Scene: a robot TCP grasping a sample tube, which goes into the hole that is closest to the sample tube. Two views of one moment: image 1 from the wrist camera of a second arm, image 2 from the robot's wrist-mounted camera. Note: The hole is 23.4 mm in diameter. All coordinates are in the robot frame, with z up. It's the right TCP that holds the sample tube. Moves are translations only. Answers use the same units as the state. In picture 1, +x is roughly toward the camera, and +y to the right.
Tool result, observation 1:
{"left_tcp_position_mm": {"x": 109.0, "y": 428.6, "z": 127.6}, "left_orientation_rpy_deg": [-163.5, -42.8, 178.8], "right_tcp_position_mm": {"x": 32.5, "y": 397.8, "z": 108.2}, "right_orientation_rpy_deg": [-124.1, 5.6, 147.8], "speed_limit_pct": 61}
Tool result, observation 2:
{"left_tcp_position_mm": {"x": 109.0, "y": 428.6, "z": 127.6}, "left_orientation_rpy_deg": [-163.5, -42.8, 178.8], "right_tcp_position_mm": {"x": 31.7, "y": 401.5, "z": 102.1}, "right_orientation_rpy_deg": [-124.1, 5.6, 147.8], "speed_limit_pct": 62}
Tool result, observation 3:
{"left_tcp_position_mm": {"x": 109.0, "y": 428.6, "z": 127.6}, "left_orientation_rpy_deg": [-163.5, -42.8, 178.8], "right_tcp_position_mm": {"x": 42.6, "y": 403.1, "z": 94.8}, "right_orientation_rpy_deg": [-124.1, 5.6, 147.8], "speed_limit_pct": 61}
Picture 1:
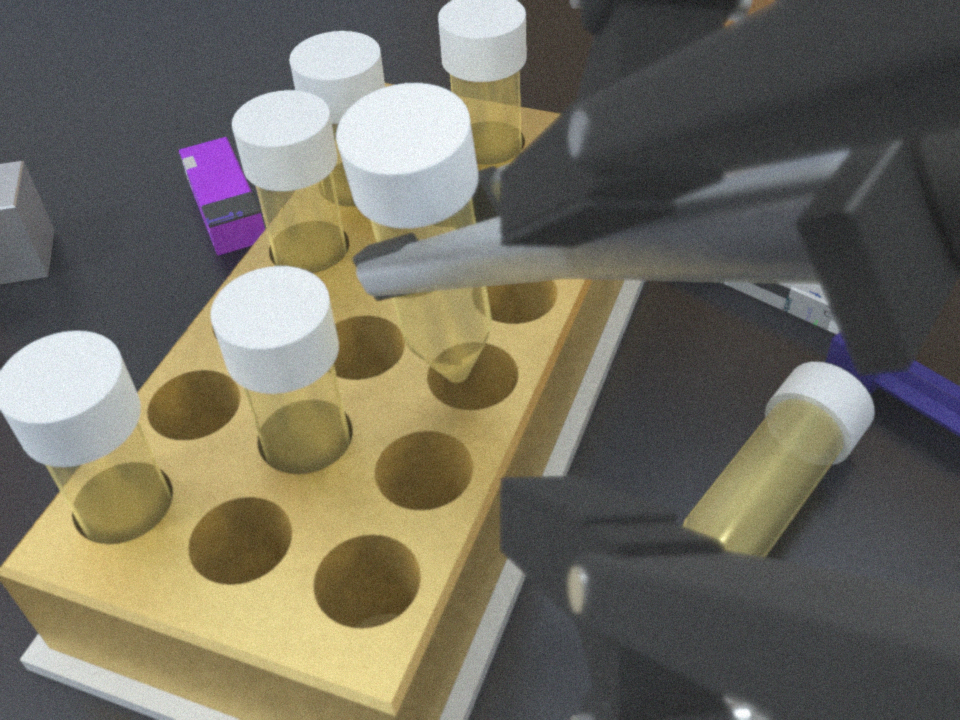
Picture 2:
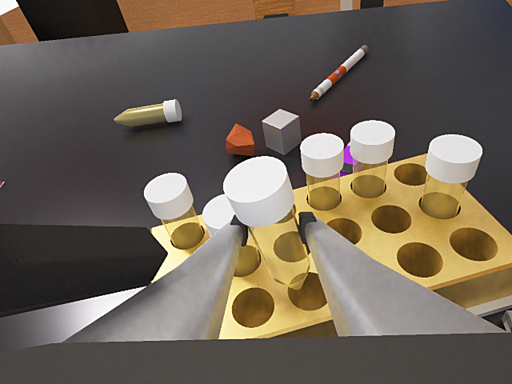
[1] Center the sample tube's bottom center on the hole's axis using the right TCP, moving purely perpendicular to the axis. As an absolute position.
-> {"x": 37.5, "y": 406.3, "z": 94.8}
